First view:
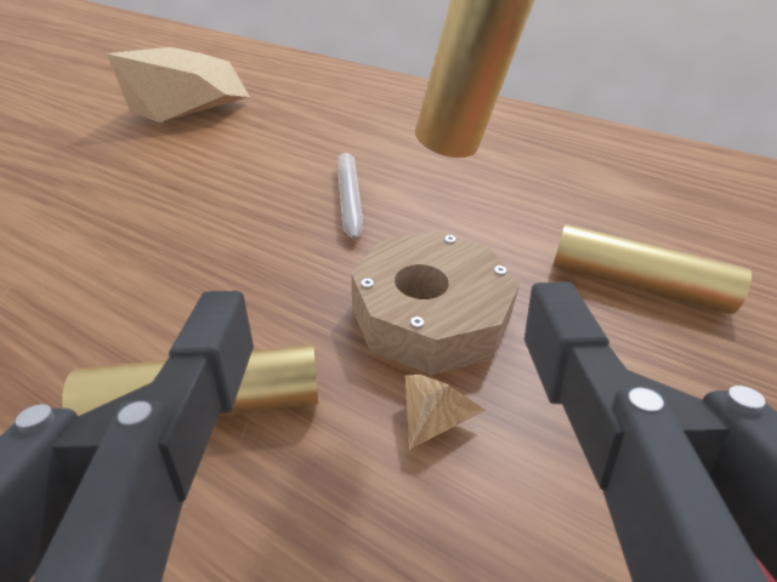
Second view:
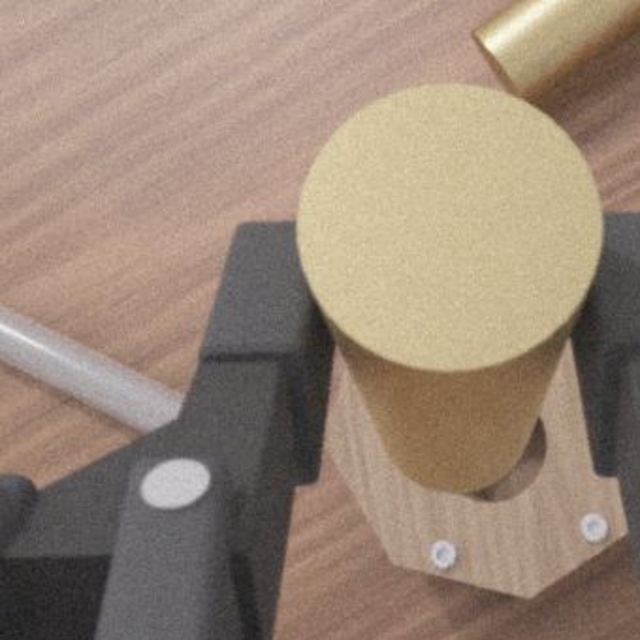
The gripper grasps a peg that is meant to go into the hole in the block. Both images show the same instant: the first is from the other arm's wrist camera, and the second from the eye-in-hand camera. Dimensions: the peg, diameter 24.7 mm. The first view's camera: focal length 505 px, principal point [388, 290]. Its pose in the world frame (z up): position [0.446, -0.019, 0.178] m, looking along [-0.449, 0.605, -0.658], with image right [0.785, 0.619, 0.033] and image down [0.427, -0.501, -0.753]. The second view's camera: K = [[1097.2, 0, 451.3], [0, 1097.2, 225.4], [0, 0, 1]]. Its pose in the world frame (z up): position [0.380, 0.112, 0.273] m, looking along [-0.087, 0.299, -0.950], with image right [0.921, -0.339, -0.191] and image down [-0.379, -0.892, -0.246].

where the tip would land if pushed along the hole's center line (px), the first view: [429, 288]
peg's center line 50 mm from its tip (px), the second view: [452, 342]
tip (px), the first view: [446, 138]
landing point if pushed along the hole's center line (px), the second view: [517, 442]
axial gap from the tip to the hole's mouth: 74.5 mm
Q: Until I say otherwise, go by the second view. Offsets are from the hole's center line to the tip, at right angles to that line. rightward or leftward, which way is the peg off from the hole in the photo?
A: rightward
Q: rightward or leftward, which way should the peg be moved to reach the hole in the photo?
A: leftward
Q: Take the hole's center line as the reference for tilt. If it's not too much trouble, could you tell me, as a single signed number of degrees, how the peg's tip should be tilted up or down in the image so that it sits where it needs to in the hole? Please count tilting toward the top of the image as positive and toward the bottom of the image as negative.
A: +5.0°
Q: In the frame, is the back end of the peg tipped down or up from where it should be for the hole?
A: up
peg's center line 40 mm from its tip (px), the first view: [482, 27]
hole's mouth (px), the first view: [421, 281]
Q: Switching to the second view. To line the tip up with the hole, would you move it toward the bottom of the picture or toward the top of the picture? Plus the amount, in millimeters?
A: down, 0.2 mm
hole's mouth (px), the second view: [489, 443]
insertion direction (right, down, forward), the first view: [-0.03, 0.75, 0.66]
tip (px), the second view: [454, 415]
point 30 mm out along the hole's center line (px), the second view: [465, 434]
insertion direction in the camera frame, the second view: [0.19, 0.25, 0.95]
